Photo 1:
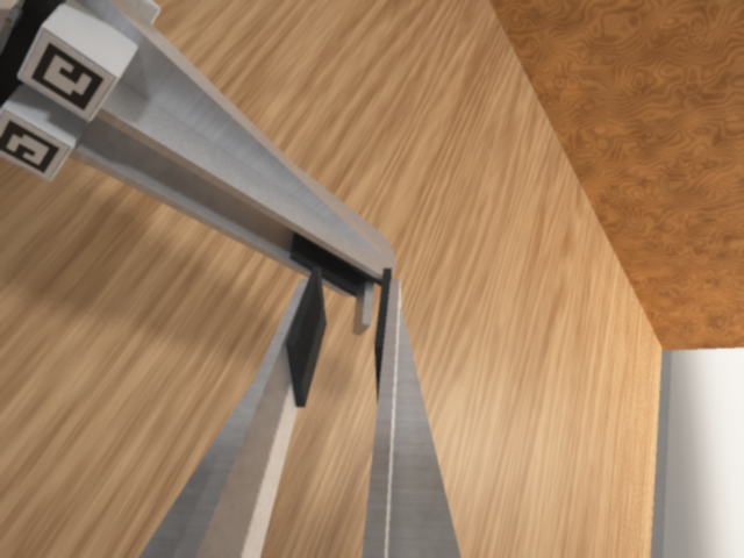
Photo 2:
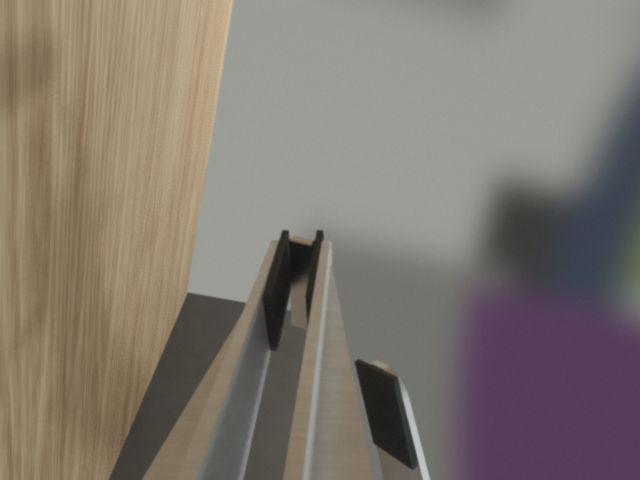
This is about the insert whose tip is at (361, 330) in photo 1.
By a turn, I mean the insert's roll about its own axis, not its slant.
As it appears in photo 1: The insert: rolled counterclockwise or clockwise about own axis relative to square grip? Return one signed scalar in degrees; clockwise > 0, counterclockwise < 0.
-18.1

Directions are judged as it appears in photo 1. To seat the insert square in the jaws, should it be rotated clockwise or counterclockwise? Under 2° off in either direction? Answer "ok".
Clockwise
